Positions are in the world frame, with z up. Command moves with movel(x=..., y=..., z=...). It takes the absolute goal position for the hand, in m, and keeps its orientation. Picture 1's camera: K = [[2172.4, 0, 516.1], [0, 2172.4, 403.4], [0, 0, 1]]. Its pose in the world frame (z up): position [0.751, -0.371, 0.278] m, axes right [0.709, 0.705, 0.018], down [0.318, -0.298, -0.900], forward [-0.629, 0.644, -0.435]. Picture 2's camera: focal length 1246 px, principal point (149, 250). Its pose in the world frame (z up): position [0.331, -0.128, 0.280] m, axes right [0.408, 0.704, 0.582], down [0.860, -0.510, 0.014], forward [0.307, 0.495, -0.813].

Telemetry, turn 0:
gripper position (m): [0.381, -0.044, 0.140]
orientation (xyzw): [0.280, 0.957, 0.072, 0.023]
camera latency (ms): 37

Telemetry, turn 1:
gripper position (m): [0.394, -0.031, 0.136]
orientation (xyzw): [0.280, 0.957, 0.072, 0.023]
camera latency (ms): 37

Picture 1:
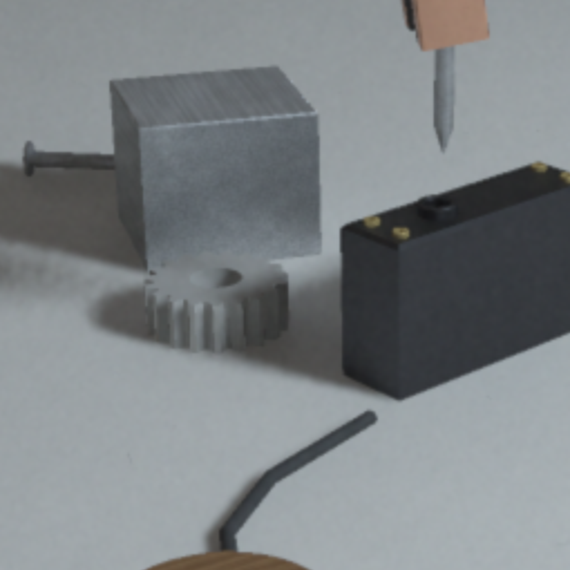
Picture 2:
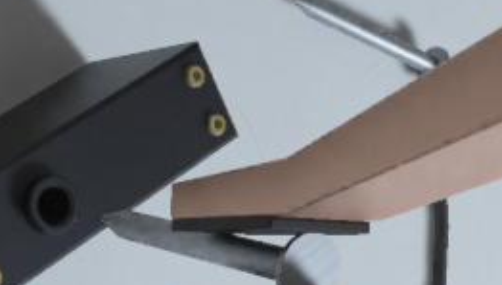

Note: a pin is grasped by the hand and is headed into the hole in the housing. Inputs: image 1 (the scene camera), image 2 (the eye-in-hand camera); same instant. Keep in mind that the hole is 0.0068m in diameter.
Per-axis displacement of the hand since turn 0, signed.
[0.013, 0.013, -0.004]
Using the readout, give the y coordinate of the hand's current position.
-0.031 m
